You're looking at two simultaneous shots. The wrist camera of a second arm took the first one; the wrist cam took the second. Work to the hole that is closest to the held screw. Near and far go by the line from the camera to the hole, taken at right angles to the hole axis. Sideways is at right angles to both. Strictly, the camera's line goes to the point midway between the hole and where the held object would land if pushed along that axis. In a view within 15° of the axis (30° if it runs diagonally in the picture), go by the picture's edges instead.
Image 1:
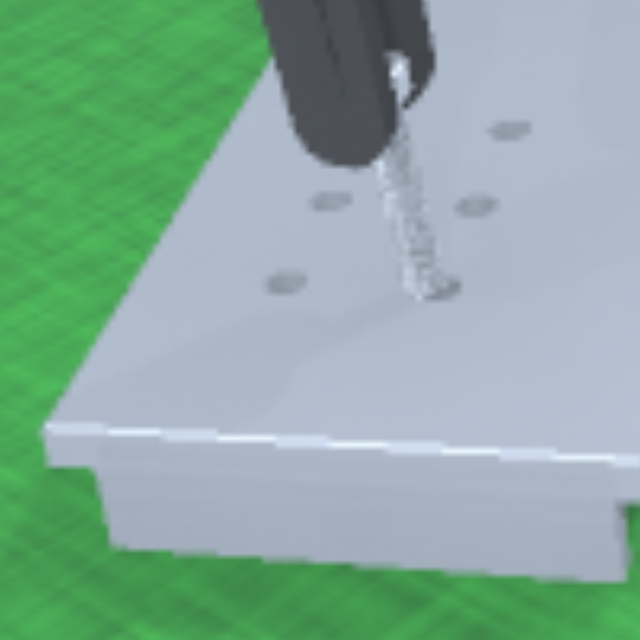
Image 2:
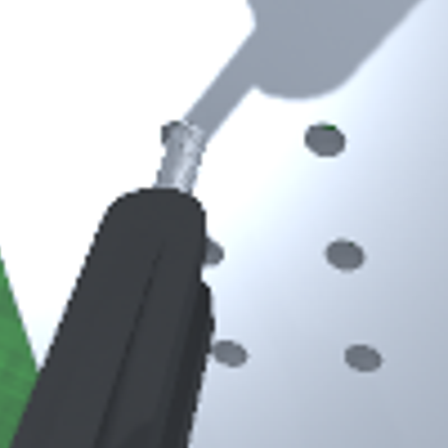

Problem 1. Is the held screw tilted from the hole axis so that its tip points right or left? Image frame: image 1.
right

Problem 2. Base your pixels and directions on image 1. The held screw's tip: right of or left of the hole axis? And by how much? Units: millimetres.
left, 1 mm

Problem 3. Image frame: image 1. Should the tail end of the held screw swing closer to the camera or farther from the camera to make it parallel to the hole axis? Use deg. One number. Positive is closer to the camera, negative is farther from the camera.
-1
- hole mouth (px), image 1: (438, 288)
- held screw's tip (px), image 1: (425, 286)
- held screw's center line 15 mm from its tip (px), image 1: (392, 153)
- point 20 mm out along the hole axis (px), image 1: (413, 104)
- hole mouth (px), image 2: (178, 138)
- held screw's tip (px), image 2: (189, 138)
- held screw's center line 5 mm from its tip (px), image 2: (180, 166)
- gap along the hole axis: 0 mm
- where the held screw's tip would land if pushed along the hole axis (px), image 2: (189, 136)
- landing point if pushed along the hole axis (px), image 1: (425, 289)

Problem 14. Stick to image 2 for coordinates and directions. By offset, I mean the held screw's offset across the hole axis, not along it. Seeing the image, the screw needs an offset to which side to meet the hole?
The left

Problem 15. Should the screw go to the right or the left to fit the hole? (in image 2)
It should go to the left.
